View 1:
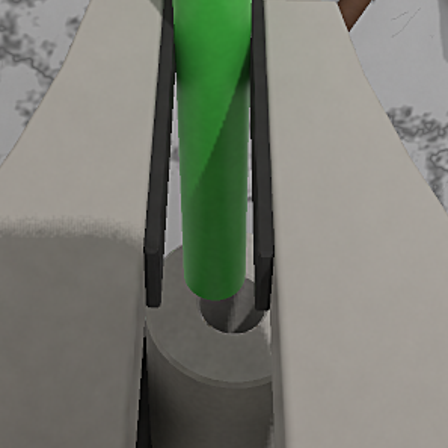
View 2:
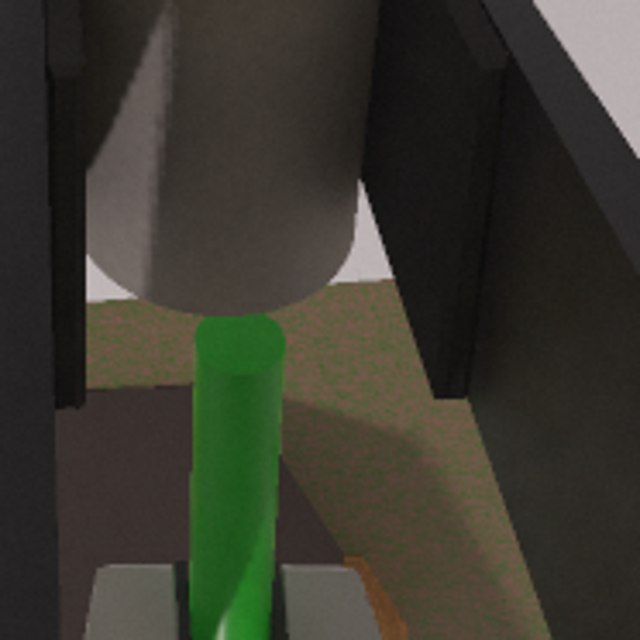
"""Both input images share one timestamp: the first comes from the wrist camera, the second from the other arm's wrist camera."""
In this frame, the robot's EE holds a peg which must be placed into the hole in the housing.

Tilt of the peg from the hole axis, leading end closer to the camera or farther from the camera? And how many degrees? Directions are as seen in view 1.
1° farther

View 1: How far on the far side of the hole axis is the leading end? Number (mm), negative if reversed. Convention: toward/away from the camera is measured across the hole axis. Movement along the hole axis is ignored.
-2.4

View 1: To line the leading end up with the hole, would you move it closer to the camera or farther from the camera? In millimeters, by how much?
2.4 mm farther

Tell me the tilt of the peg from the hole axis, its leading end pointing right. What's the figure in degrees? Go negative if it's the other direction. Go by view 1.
1

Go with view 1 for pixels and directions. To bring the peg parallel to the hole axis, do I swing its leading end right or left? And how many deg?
1° left
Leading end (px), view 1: (214, 272)
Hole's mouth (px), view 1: (232, 301)
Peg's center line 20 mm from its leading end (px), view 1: (213, 125)
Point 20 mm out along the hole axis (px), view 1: (238, 167)
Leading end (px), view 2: (239, 340)
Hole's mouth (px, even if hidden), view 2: (212, 216)
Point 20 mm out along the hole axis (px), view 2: (200, 440)
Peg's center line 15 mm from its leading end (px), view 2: (233, 503)
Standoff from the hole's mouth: 8.1 mm
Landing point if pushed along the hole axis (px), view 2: (246, 243)
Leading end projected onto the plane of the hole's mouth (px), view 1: (213, 322)

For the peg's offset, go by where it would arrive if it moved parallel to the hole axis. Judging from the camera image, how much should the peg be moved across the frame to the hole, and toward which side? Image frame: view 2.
2.2 mm toward the left

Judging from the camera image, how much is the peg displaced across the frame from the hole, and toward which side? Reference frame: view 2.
2.2 mm toward the right

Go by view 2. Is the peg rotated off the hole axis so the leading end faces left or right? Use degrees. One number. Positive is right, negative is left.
-1
